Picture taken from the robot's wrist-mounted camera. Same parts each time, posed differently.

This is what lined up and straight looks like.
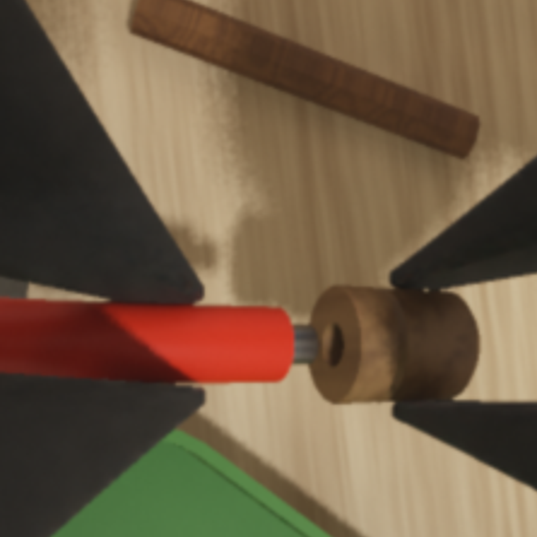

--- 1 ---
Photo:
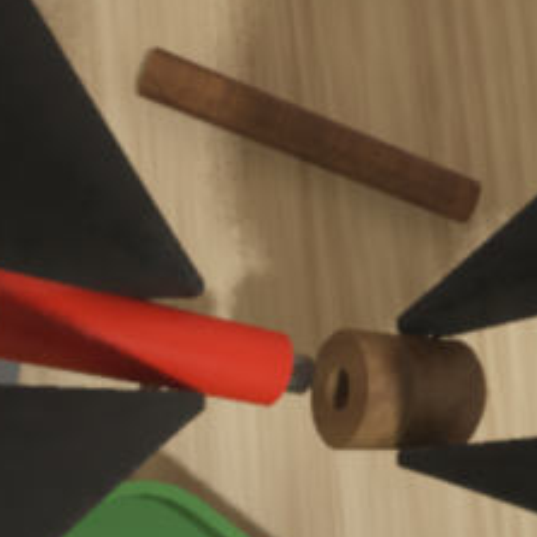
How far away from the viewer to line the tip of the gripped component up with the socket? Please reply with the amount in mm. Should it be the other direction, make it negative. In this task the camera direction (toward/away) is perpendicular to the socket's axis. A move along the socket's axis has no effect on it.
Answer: -4.0
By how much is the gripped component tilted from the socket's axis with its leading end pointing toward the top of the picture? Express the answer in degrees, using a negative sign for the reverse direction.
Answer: -8
